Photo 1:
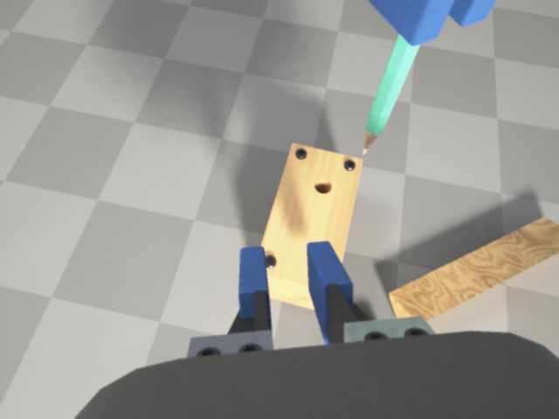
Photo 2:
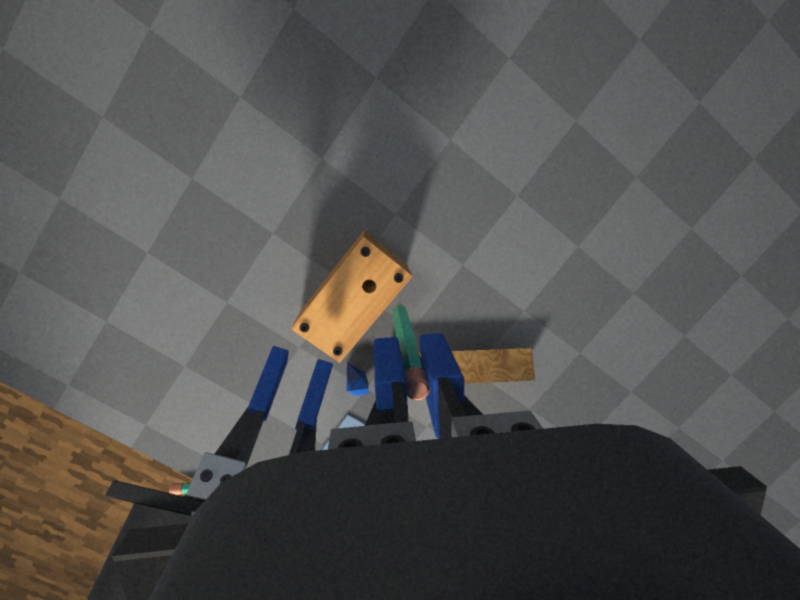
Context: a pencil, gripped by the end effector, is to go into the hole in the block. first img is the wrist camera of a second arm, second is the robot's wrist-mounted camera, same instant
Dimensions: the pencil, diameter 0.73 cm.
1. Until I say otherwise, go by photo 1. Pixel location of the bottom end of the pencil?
(363, 153)

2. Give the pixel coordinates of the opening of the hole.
(323, 186)

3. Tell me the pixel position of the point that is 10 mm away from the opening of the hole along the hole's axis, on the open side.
(326, 174)

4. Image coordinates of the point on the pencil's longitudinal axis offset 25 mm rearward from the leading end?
(379, 112)

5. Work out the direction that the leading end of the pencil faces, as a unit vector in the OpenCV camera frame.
[-0.03, 0.45, 0.89]

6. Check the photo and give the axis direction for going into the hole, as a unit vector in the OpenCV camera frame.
[-0.03, 0.45, 0.89]

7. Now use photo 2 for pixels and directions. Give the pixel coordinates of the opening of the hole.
(369, 286)

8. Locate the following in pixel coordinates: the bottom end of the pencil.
(397, 301)

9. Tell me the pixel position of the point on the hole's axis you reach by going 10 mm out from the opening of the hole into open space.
(369, 291)

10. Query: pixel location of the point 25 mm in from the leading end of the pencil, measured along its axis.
(401, 317)

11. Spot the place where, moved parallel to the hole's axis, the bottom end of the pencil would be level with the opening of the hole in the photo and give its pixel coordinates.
(394, 290)

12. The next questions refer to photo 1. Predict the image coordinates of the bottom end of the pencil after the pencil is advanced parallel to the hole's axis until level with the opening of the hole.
(353, 180)

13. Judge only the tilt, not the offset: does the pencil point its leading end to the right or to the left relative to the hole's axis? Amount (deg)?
0 deg

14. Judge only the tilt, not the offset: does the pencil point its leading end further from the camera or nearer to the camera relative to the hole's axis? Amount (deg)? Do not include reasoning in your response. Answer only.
0 deg

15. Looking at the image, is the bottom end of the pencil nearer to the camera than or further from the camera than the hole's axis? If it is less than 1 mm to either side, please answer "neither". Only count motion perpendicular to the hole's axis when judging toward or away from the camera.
further
